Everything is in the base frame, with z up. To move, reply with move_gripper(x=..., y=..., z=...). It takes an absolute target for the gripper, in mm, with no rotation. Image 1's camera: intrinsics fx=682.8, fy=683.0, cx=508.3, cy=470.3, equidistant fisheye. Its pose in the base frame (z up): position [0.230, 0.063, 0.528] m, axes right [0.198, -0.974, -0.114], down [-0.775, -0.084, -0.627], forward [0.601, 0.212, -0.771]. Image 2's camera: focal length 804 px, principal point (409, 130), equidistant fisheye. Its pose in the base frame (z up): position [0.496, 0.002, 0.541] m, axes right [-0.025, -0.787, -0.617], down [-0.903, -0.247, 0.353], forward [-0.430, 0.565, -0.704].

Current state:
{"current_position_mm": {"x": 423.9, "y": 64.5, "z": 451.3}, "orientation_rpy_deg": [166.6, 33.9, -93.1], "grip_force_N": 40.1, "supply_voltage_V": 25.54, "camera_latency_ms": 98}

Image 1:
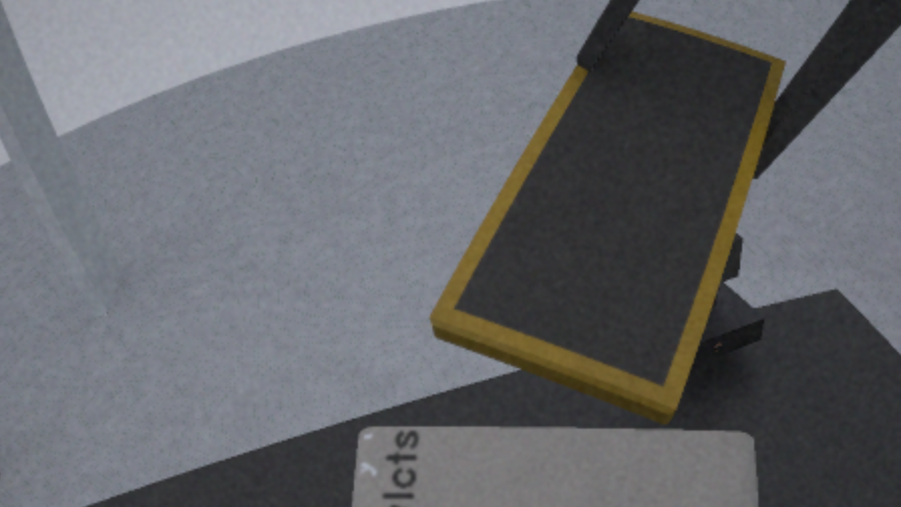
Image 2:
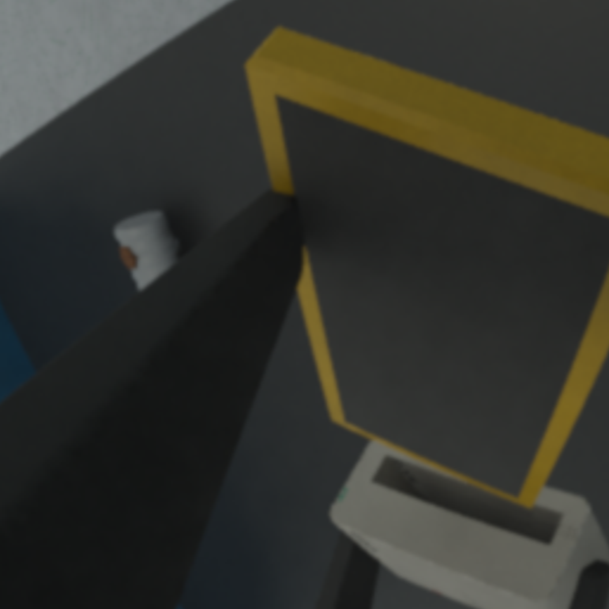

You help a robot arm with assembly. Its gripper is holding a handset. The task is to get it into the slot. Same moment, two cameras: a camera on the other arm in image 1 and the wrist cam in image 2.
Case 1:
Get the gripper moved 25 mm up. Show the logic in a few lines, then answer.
Now at {"x": 423.9, "y": 64.5, "z": 451.3}
Move by {"x": 0.0, "y": 0.0, "z": 25.0}
x: 423.9 + 0.0 = 423.9
y: 64.5 + 0.0 = 64.5
z: 451.3 + 25.0 = 476.3
Answer: move_gripper(x=423.9, y=64.5, z=476.3)
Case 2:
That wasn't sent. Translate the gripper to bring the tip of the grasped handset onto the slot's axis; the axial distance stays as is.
move_gripper(x=423.0, y=61.5, z=454.4)
